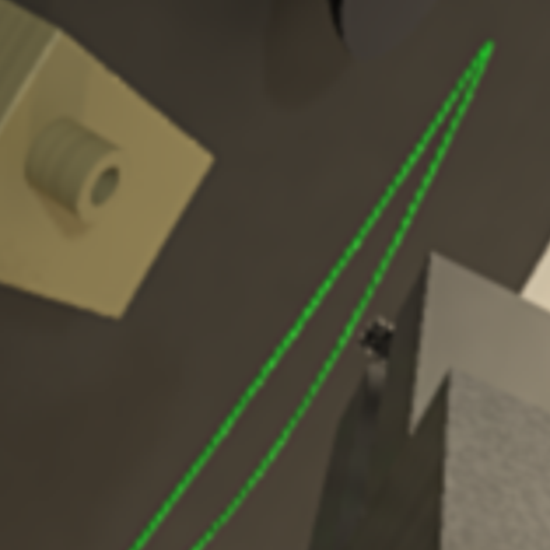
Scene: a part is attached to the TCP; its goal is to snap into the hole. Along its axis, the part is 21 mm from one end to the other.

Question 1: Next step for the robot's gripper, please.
Tilt the part's rear end 3° up in the image, pivoting on its tip. Move the part 1 mm down in the image and 3 mm toward the camera. Then slide it straight in.
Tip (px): (367, 331)
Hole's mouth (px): (105, 186)
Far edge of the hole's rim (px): (114, 191)
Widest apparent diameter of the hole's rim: 44 px
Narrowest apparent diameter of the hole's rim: 21 px
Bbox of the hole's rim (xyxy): [90, 166, 119, 205]
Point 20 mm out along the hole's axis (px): (244, 272)
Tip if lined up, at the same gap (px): (355, 339)
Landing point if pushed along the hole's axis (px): (122, 182)
